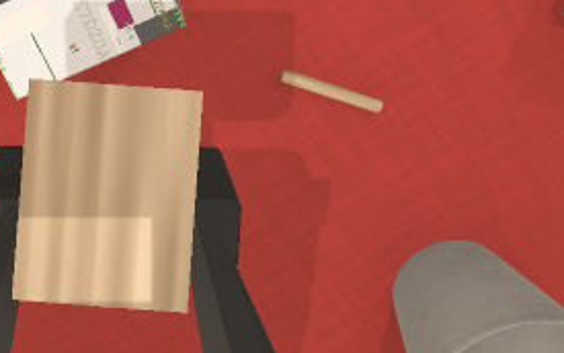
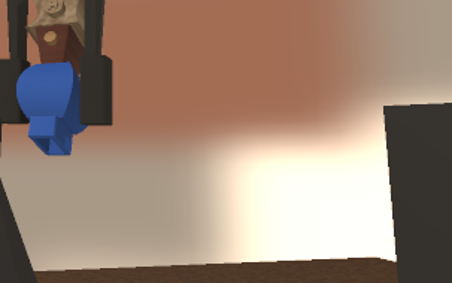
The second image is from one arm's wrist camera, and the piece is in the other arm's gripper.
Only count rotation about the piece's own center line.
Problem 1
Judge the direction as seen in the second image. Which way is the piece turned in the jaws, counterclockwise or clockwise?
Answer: Counterclockwise
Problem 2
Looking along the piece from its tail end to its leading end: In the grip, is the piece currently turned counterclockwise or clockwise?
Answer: Clockwise
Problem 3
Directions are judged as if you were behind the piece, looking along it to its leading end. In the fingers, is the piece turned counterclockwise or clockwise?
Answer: Clockwise
